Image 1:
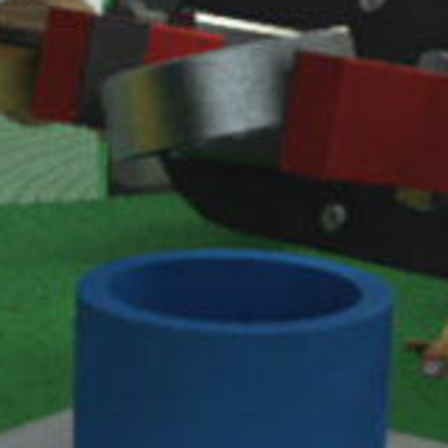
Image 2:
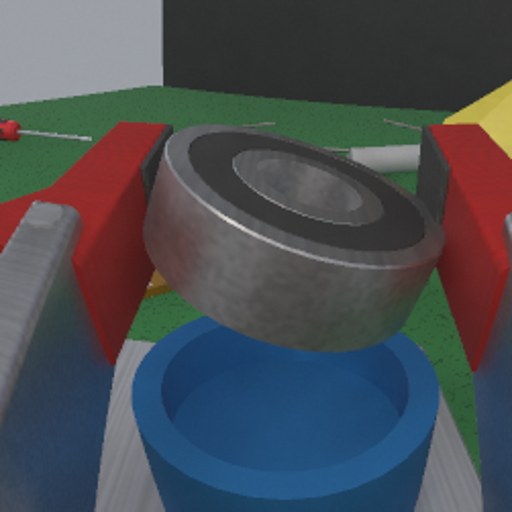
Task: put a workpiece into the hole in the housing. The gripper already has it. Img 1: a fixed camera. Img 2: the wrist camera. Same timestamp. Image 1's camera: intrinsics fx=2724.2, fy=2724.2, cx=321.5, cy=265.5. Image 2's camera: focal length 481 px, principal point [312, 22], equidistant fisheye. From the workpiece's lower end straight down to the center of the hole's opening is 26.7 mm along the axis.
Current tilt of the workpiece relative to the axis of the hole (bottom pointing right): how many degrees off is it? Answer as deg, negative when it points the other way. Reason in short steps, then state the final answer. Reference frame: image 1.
Bottom at [240, 135]
10 mm back along its center line: [227, 76]
If it were straight, that would be at [242, 76]
The difference has a component of 14.5 px left
At about 5.99 px/mm, that's 14.5 / 5.99 = 2.4 mm
Its top leans asin(2.4 / 10) = 14° that way, so its bottom points right
=> 14
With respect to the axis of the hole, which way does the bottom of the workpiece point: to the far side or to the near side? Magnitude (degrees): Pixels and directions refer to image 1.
near side, 14 deg
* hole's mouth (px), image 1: [235, 289]
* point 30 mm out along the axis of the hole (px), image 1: [241, 115]
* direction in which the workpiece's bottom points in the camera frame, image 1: [0.21, 0.98, 0.02]
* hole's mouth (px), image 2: [284, 380]
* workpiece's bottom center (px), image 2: [281, 257]
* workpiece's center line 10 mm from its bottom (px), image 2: [302, 203]
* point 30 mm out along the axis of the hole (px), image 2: [280, 238]
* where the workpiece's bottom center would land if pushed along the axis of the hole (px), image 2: [284, 380]
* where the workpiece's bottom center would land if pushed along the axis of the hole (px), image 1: [234, 289]
